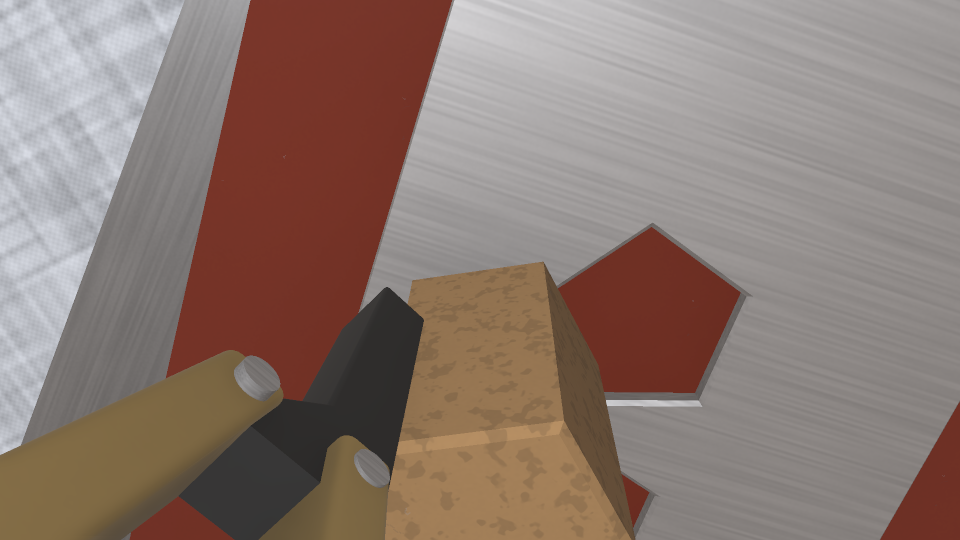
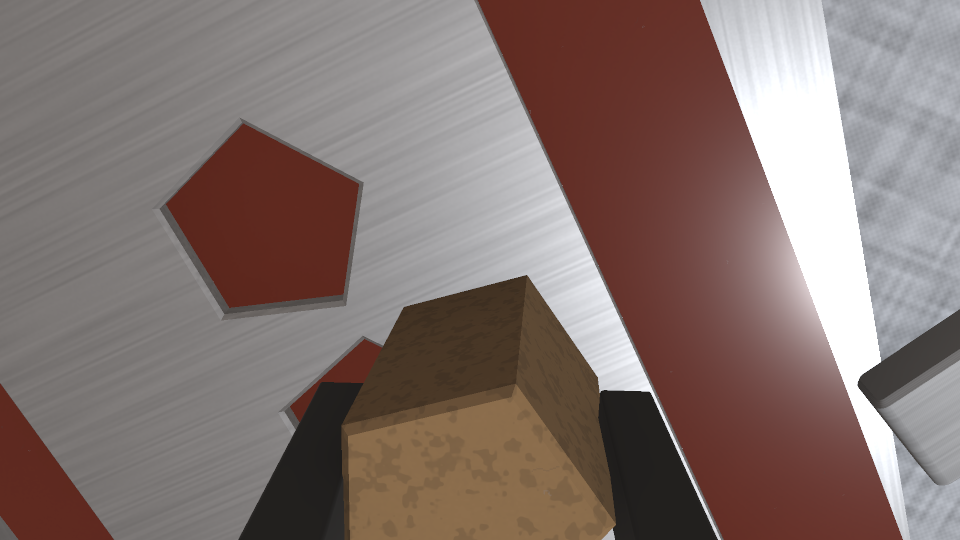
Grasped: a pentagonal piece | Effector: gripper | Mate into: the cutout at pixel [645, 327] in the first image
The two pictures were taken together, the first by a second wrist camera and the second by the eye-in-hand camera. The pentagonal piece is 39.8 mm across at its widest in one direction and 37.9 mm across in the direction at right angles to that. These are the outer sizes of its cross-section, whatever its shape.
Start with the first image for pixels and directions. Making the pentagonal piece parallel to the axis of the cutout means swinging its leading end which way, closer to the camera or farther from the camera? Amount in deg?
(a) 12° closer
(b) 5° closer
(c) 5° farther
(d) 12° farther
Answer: c
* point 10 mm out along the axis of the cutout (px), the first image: (653, 347)
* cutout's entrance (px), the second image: (381, 430)
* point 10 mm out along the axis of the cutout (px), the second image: (374, 454)
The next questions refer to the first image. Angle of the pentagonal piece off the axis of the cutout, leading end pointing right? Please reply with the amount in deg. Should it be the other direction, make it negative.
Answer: 1
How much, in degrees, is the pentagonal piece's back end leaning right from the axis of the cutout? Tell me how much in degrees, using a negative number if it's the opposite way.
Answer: -1
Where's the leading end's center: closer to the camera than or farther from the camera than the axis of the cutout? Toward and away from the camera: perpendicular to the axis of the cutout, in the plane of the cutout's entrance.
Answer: closer
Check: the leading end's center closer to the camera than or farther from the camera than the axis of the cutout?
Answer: closer
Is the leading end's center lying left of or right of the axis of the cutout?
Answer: left
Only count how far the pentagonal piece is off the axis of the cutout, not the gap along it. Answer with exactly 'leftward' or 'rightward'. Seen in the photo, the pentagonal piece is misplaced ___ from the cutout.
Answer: leftward
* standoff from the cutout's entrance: 12.5 mm
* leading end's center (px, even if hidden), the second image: (490, 368)
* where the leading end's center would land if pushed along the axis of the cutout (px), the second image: (490, 342)
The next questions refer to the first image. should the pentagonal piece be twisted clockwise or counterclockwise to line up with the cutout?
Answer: counterclockwise
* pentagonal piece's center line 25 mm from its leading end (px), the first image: (491, 420)
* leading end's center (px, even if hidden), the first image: (491, 346)
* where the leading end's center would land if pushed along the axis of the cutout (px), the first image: (492, 321)
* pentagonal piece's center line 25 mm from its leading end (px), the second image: (479, 425)
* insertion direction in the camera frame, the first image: [0.02, -0.33, 0.94]
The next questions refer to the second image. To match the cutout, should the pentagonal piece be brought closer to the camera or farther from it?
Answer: Farther
